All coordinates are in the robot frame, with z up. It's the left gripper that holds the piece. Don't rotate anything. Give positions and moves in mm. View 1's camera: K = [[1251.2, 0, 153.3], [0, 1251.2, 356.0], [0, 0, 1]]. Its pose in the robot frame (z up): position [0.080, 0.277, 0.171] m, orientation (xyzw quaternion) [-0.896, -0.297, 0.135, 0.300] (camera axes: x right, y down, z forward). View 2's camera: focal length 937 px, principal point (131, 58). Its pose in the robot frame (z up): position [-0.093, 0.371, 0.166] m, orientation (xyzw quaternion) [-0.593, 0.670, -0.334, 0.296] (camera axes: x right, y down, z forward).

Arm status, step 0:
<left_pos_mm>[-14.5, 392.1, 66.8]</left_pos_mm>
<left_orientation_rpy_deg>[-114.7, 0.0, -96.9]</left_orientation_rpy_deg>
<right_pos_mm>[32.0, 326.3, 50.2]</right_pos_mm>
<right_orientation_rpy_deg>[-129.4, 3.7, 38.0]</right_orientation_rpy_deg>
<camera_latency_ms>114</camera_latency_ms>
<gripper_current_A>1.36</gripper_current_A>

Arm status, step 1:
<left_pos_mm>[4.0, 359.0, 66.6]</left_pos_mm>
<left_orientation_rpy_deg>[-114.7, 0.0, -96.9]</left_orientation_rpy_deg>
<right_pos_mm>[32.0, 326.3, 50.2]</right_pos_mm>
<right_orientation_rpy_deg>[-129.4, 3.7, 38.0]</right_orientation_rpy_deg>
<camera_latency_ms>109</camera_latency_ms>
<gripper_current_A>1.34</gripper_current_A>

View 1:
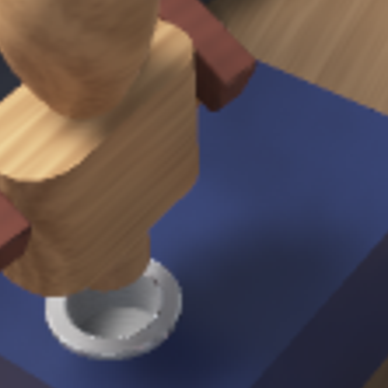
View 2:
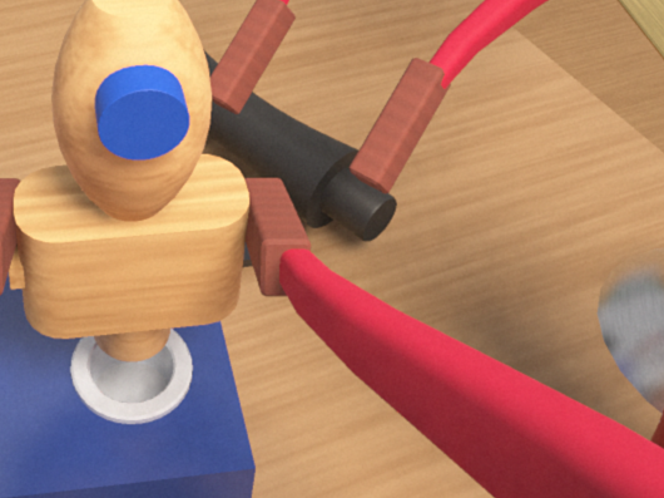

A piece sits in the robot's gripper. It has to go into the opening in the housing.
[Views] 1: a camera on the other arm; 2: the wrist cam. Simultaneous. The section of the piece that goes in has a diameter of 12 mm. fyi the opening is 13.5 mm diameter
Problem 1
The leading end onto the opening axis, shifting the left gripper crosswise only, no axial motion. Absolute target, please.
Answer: [4.0, 359.0, 66.6]
